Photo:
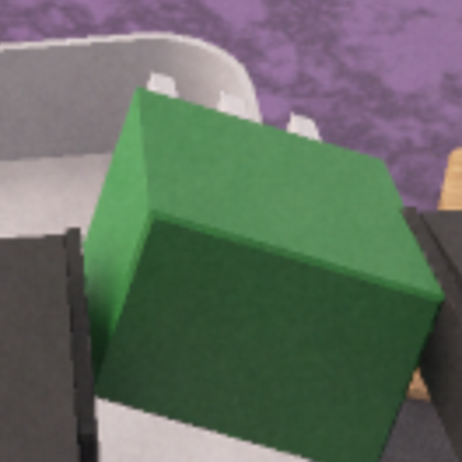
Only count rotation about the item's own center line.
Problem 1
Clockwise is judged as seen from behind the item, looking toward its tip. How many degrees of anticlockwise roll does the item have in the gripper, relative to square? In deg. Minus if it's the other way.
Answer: -21

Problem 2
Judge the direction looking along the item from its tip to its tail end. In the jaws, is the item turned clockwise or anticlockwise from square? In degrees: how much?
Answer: 21 degrees anticlockwise

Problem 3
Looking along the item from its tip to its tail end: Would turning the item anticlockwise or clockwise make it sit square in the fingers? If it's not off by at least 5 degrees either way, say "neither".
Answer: clockwise

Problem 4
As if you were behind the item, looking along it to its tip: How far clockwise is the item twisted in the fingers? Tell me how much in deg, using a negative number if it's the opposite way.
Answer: 21
